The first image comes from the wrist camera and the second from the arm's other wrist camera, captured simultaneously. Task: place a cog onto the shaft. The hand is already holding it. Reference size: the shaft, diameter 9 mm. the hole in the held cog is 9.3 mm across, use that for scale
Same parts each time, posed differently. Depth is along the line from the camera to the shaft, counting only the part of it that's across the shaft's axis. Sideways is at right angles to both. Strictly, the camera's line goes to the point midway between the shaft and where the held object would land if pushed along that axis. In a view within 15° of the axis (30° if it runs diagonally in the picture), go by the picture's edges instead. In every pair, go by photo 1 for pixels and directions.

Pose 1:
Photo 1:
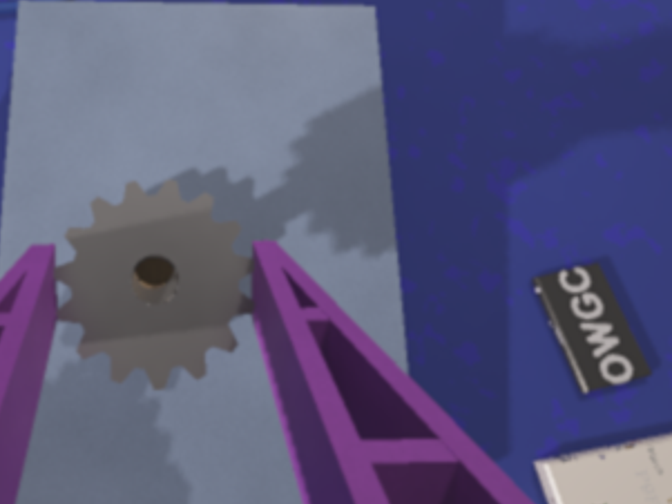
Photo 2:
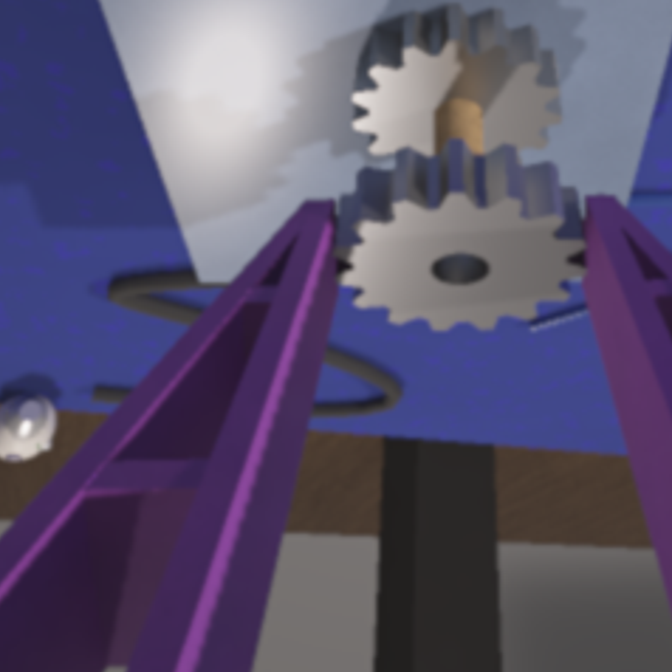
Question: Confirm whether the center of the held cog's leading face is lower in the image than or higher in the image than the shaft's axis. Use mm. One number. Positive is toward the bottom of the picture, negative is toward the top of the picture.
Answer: 3.6

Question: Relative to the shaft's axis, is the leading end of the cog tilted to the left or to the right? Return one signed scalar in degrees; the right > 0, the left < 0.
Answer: 0.0
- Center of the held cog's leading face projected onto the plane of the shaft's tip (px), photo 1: (154, 281)

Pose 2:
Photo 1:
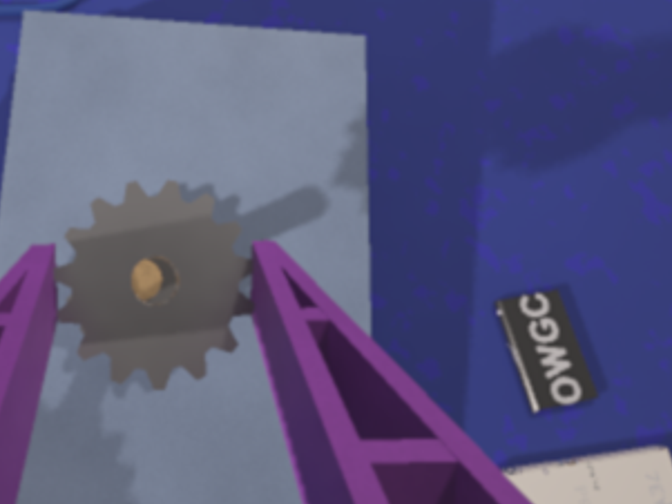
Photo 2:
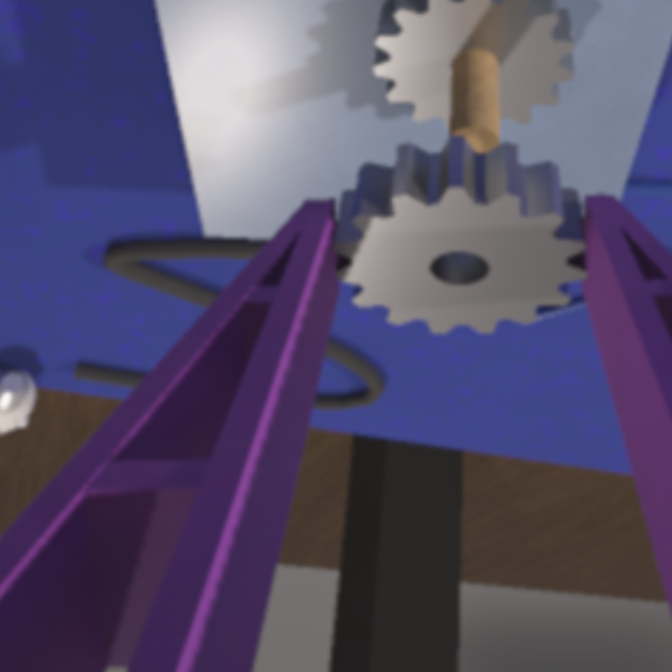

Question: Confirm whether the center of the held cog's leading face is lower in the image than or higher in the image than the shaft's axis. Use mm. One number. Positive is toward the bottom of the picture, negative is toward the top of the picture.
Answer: 0.0

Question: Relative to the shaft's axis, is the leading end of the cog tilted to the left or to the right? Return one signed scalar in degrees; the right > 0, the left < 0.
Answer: 0.0
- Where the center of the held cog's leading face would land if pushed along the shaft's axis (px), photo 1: (151, 279)

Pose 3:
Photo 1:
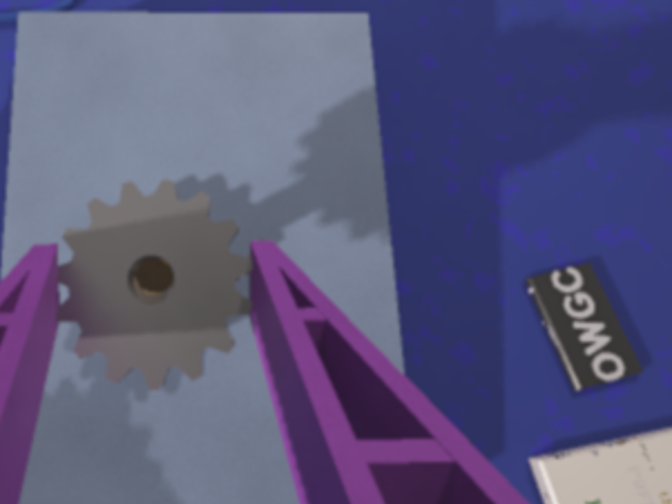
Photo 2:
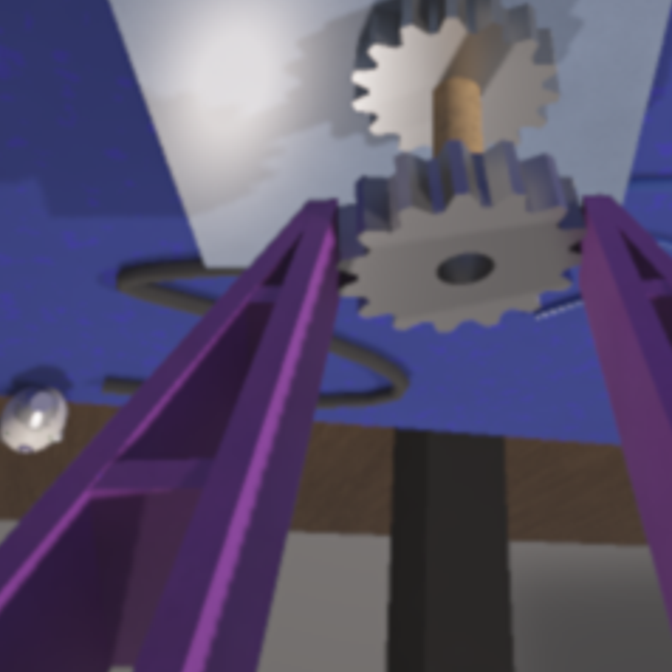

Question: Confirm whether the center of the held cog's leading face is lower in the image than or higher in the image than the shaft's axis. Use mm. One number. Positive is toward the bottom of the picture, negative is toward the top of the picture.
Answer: 2.3

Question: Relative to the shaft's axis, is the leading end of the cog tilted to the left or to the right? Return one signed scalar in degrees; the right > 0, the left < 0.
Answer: 6.7
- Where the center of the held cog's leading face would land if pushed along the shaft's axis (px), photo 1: (155, 282)

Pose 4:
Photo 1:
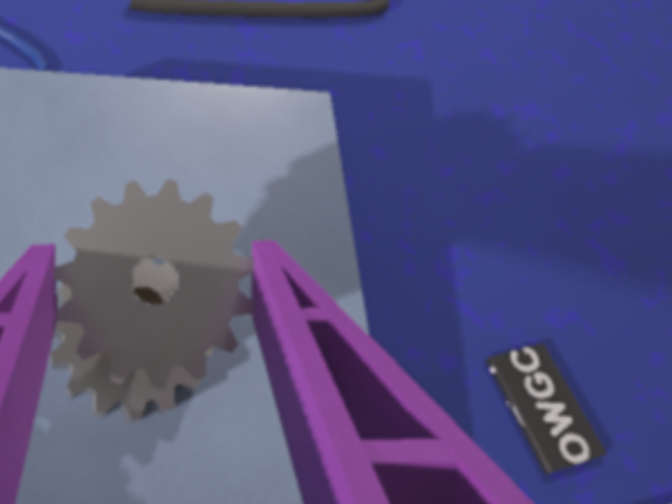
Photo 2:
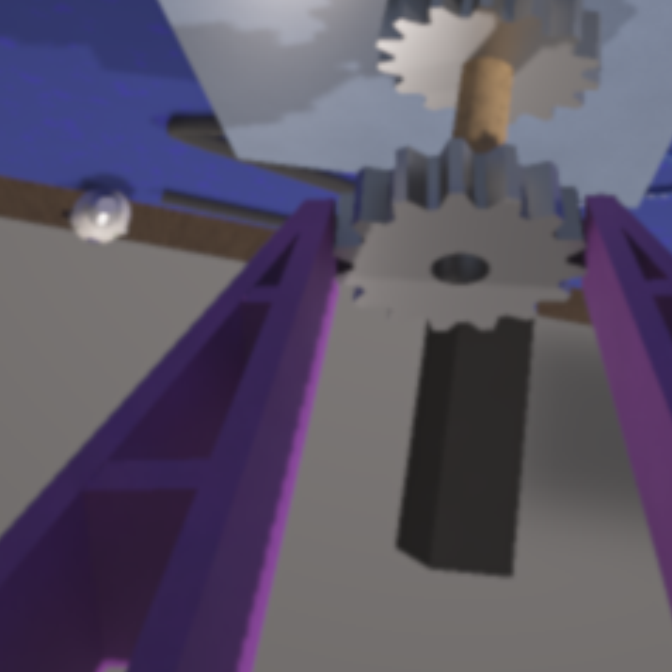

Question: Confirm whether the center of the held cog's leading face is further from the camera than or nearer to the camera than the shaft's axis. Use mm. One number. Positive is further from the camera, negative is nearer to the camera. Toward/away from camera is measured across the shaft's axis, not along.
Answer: 4.4

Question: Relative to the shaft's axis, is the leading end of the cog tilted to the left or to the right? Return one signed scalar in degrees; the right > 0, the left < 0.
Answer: 0.4
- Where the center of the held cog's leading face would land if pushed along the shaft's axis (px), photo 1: (151, 287)

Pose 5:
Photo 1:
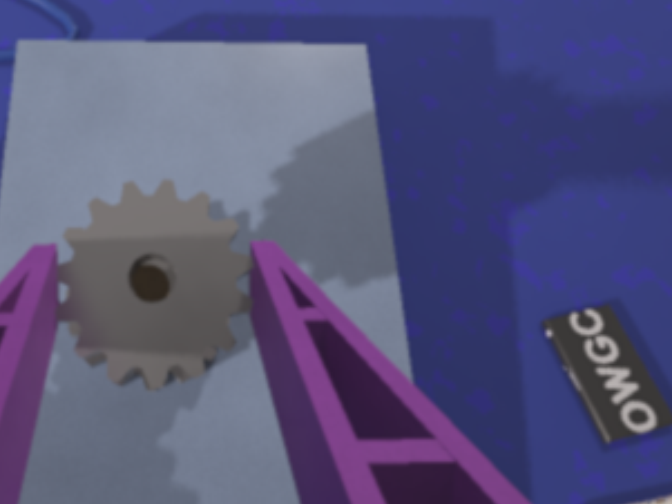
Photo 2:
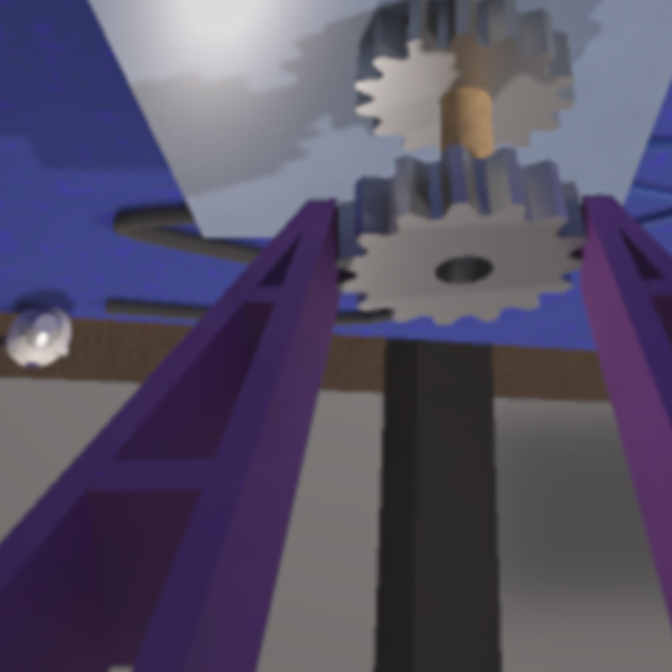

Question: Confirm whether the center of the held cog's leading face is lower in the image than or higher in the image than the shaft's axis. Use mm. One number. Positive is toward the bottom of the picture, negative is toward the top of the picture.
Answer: -0.3

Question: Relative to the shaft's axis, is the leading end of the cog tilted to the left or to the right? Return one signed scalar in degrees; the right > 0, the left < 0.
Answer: 3.9
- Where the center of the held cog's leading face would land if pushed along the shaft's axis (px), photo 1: (155, 284)
